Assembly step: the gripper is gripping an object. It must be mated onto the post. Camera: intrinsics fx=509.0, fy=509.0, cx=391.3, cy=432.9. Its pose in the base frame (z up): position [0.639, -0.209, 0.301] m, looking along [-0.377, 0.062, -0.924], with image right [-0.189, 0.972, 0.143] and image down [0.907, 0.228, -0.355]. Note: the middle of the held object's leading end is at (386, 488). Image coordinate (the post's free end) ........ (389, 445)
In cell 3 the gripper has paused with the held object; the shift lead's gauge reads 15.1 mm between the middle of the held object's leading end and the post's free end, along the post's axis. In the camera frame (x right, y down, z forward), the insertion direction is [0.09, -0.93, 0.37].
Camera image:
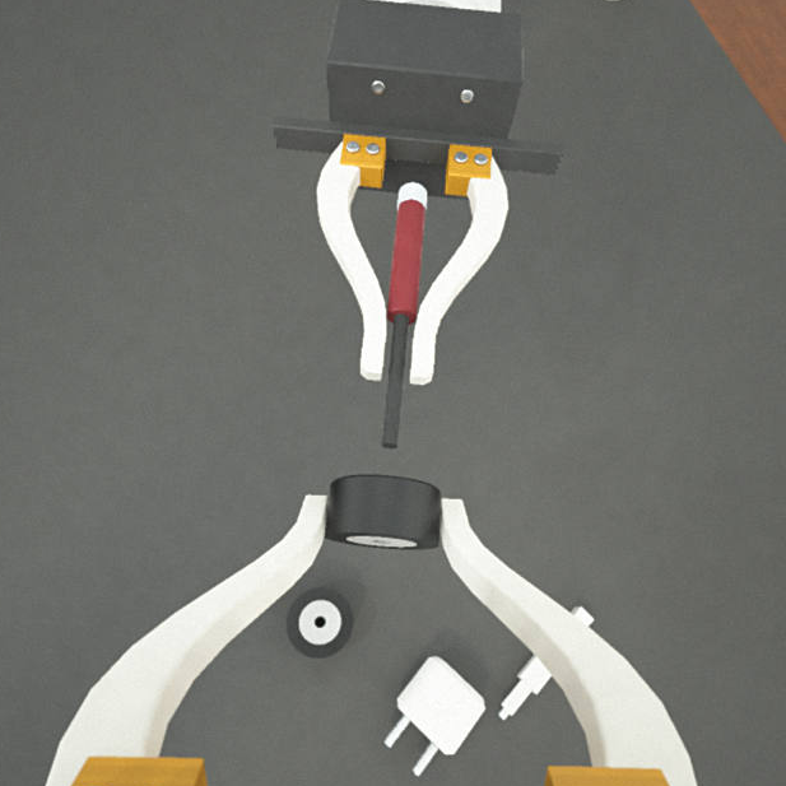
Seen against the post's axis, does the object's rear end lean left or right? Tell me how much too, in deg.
0 degrees
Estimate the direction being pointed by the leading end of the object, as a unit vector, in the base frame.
[-0.99, -0.12, 0.05]
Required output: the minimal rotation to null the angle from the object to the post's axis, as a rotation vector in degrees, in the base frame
[0, -3, -1]
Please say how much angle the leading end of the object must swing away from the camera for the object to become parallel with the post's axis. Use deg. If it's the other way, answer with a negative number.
3
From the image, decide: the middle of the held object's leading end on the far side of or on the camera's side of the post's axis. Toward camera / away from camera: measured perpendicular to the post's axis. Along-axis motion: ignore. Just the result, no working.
camera's side
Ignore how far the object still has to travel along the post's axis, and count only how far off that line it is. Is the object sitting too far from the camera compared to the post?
No
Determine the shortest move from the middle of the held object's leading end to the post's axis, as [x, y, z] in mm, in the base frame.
[0.0, 0.2, -2.9]
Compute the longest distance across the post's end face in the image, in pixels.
16
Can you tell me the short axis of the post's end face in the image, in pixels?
6
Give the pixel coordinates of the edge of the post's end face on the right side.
(397, 446)
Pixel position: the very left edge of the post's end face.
(381, 445)
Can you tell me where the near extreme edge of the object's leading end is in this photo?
(387, 474)
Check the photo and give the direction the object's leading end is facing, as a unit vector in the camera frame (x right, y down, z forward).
[0.08, -0.94, 0.32]
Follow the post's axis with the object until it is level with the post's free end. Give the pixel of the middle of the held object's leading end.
(390, 442)
